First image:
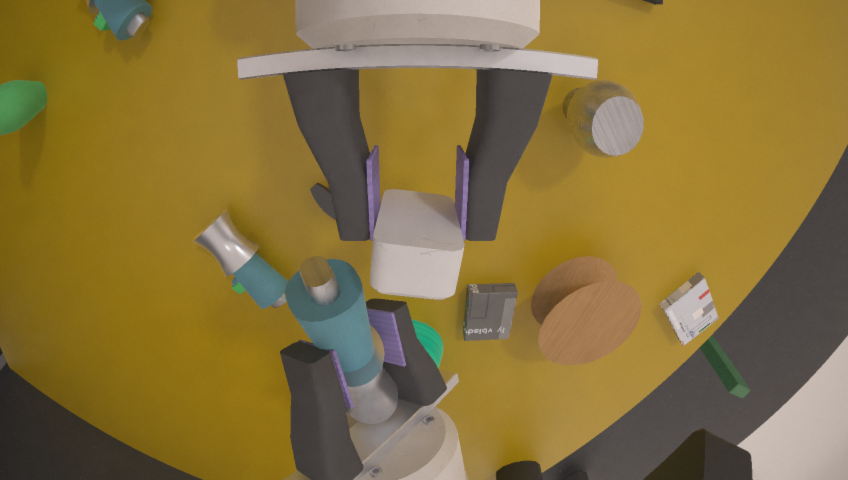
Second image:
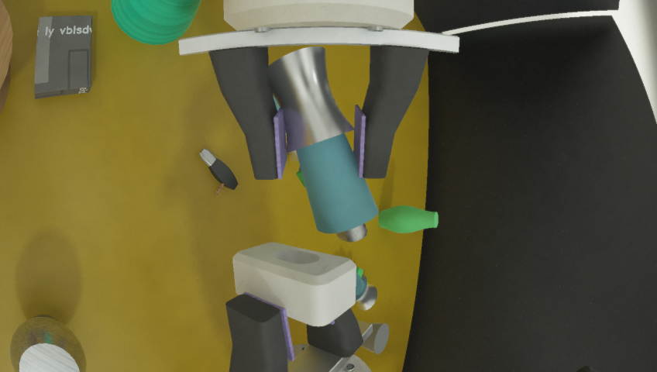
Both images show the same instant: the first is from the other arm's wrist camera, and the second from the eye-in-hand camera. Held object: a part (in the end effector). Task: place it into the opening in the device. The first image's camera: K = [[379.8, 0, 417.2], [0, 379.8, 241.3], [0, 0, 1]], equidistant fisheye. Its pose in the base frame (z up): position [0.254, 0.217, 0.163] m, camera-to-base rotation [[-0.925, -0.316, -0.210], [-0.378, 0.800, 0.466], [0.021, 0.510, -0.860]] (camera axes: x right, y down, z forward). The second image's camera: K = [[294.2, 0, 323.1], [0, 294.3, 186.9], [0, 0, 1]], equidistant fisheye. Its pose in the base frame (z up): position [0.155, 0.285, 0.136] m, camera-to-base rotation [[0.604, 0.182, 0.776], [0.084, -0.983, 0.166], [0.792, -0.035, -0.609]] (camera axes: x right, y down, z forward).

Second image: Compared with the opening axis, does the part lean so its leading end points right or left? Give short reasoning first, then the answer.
Leading end at (352, 236)
50 mm back along its center line: (311, 117)
If it were straight, that would be at (352, 111)
The difference has a component of 41.2 px left
At about 2.57 px/mm, that's 41.2 / 2.57 = 16.0 mm
Its tail end leans asin(16.0 / 50) = 19° that way, so its leading end points right
Answer: right

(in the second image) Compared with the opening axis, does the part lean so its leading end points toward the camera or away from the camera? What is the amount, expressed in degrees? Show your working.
If it were straight, the part would be seen about 75° from end-on
It's seen about 71° from end-on
Its tail end leans 75 - 71 = 4° toward the camera, so its leading end points away from the camera
Answer: away, 4 degrees

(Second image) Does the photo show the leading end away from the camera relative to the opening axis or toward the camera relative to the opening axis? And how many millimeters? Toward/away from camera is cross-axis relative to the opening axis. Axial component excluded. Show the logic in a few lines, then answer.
The second image: leading end at (352, 236), opening at (295, 256)
The first image: leading end at (315, 270), opening at (409, 264)
Let g be the gap along the axis, d the offset away from the second image's camera, and s the offset to the right in the second image
s ≈ 21.5 mm
In the second image it looks 7.2 mm out along the axis: 0.95 g + 0.31 d - 0.03 s = 7.2
In the first image it looks -27.4 mm across the axis (right is positive): -0.84 d - 0.54 s = -27.4
Solving: g = 2.1 mm, d = 18.8 mm
Answer: away, 18.8 mm

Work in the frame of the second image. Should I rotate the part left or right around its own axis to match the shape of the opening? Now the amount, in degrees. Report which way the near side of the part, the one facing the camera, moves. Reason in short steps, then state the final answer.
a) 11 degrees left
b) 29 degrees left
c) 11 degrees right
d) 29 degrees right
Across its leading end, its midline runs from (344, 240) to (361, 231)
Matched to the opening, that would run from (347, 240) to (357, 231)
So it's rolled about 29° left
Answer: d

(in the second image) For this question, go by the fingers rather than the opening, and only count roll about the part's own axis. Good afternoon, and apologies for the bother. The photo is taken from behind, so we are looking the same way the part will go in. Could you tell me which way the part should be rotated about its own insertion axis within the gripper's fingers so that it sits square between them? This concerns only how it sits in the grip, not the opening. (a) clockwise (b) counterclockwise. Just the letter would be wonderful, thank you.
a

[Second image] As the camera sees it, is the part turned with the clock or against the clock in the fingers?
against

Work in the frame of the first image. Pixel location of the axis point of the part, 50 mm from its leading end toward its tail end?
(354, 363)

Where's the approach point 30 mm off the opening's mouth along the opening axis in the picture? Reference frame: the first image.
(399, 338)

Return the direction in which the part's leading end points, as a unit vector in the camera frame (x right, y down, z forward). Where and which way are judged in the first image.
[-0.11, -0.77, -0.63]

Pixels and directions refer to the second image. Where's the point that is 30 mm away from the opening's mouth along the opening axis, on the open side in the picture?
(293, 169)

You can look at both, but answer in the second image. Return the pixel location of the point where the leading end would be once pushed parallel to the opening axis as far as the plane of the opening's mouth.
(352, 241)

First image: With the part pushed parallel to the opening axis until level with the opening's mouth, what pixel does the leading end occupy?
(315, 264)

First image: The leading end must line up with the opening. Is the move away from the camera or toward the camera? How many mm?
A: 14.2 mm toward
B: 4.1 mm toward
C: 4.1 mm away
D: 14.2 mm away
C

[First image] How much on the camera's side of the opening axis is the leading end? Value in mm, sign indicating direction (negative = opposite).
+4.1

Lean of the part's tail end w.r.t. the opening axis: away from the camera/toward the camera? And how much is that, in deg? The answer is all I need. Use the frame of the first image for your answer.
away, 12 degrees

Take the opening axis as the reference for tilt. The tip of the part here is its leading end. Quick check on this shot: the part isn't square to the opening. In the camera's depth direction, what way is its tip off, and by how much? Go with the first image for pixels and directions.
Toward the camera, 12°

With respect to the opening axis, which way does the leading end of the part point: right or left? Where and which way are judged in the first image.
left
